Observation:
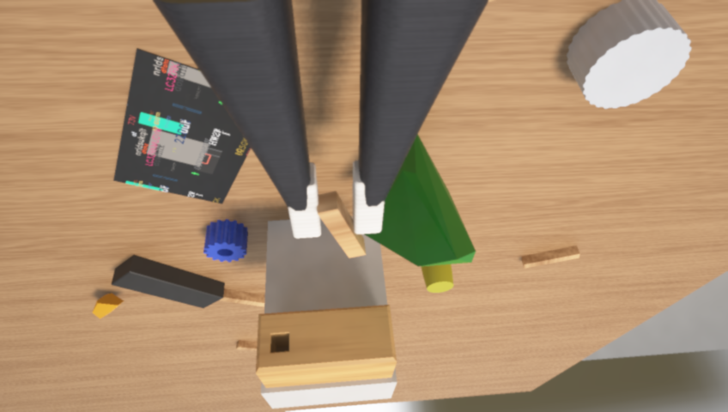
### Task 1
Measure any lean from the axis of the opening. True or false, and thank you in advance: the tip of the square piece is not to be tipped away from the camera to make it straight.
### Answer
True
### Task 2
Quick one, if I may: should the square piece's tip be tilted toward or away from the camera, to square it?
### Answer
Toward
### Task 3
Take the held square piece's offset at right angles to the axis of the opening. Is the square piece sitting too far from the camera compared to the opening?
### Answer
Yes
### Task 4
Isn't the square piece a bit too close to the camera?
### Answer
No
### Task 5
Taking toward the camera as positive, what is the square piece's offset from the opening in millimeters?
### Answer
-20.7 mm
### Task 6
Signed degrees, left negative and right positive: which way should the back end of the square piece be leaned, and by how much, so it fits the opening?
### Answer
+16°
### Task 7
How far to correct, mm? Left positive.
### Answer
38.0 mm
